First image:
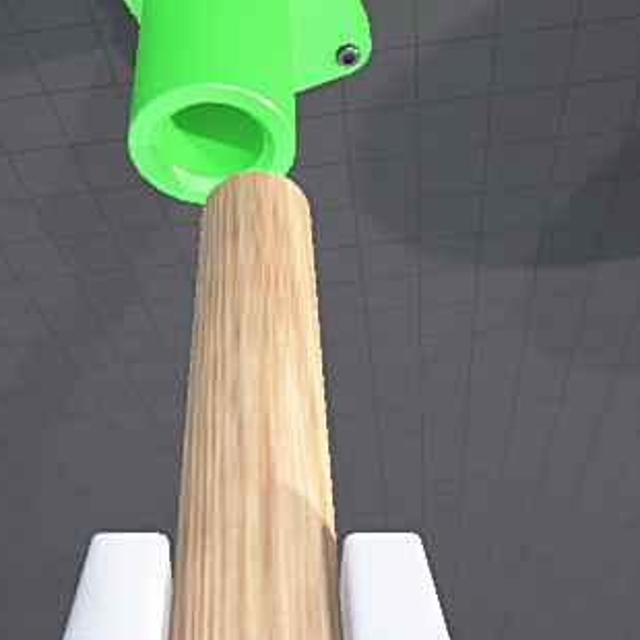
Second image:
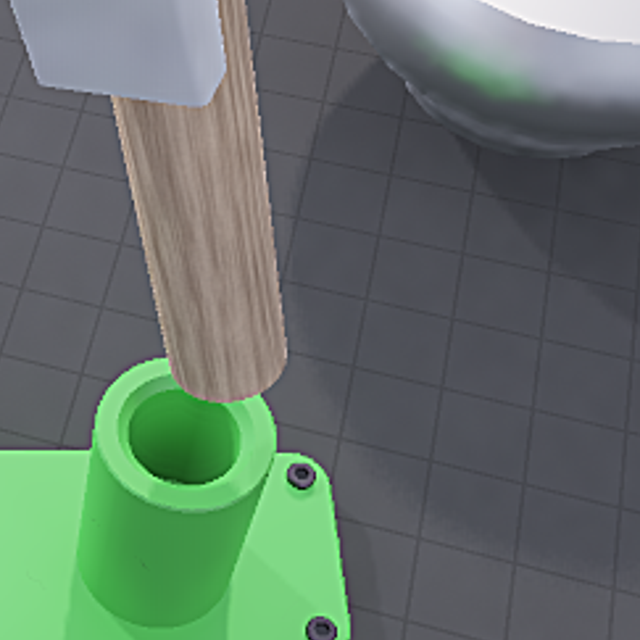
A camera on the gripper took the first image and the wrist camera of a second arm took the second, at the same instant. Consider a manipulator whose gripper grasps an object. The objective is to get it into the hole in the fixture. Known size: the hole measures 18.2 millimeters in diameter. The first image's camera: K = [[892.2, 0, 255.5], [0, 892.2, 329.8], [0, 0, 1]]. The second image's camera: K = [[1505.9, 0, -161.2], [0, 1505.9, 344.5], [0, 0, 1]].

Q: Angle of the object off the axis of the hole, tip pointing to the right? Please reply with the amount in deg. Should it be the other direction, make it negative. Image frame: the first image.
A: 1
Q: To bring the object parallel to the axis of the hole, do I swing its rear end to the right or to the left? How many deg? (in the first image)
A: Right, 1°
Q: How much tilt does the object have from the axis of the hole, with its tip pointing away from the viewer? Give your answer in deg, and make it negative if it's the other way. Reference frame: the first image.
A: 15
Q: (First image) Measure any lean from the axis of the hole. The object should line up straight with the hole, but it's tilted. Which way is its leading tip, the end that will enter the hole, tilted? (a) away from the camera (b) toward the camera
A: a
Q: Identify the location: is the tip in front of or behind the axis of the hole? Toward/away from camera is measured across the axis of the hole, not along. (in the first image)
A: Behind
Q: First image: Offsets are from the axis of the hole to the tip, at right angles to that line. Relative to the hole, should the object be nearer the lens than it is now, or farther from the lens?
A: Nearer
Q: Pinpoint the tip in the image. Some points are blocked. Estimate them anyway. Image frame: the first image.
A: (256, 216)
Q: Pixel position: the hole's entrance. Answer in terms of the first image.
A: (211, 149)
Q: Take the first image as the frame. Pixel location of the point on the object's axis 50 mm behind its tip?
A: (256, 446)
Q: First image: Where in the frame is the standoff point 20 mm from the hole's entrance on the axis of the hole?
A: (208, 240)
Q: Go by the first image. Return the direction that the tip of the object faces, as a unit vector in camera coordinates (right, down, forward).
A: [0.00, -0.67, 0.74]
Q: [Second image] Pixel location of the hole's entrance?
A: (185, 431)
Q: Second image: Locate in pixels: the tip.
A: (227, 356)
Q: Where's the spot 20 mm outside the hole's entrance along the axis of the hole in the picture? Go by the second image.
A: (202, 365)
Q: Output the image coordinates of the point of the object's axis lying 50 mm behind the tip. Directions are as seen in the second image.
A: (188, 123)
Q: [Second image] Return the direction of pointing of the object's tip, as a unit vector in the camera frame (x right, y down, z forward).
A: [0.29, 0.62, 0.73]
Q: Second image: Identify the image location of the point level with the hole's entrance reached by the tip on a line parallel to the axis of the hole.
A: (215, 399)
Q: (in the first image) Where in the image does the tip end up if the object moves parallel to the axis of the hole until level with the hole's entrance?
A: (255, 158)
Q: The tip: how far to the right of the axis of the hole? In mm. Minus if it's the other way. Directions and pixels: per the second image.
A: 3.2
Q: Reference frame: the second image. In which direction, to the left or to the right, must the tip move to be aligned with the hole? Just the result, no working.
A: Left
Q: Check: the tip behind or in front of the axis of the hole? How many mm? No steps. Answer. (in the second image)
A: Behind, 7.2 mm
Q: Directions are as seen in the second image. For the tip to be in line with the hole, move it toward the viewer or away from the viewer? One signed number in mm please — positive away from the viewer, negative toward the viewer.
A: -7.2
